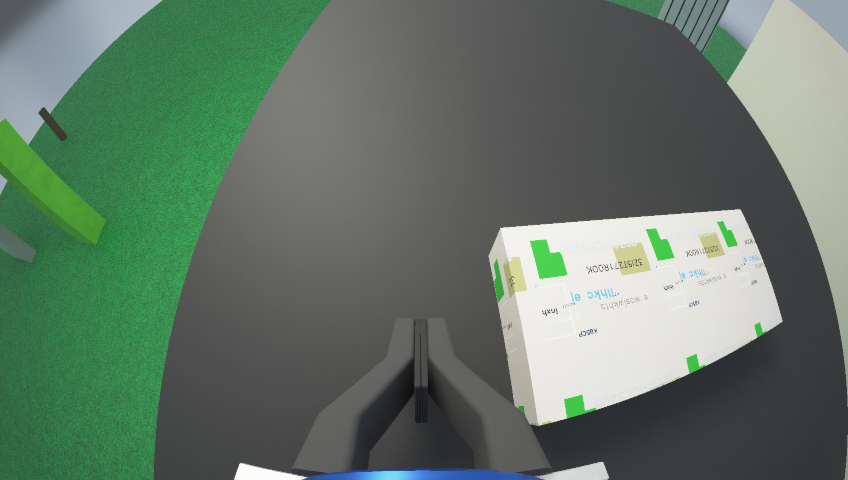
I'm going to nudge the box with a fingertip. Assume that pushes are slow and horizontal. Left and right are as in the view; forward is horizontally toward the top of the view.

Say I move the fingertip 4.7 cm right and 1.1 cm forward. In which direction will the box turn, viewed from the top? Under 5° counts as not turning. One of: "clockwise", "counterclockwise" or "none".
none
